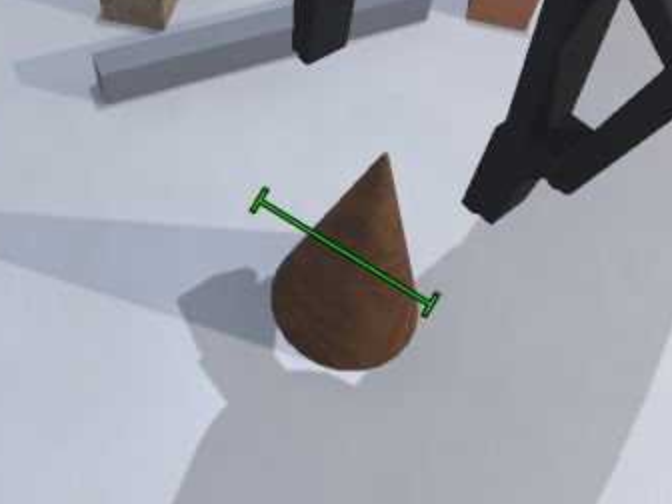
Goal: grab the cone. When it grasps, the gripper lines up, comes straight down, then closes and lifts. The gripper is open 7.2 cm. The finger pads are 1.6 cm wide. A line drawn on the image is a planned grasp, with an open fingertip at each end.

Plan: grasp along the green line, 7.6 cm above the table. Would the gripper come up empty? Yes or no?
Yes
